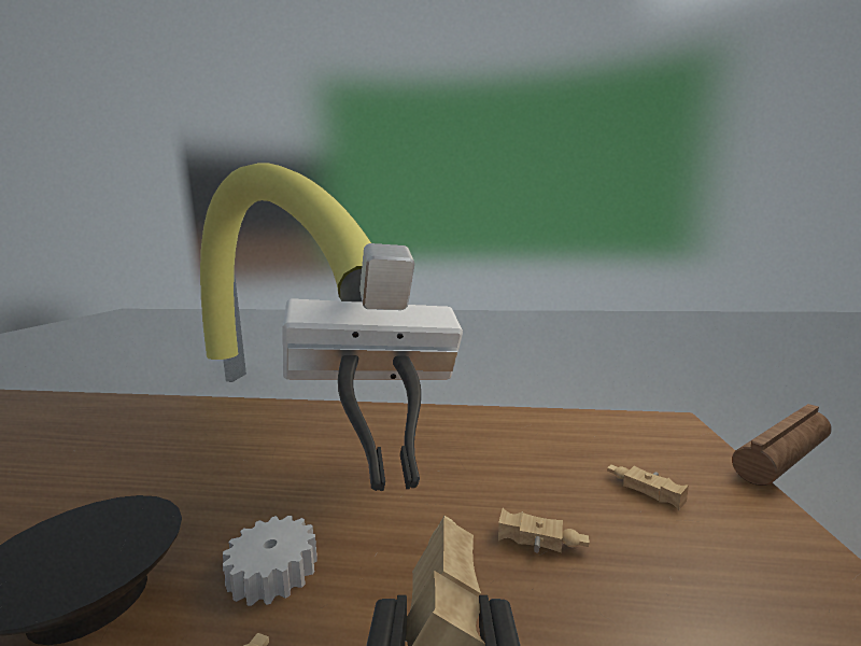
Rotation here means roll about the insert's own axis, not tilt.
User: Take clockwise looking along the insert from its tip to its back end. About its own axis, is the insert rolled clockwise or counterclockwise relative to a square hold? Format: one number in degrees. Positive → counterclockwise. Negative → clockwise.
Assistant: 31

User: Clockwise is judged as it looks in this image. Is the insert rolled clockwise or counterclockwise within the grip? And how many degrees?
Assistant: 31° clockwise

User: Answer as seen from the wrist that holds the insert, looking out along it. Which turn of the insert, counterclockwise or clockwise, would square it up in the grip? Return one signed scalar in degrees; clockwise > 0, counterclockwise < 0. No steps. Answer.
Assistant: -31

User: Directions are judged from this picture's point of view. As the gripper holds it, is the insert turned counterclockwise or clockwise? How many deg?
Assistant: 31° clockwise
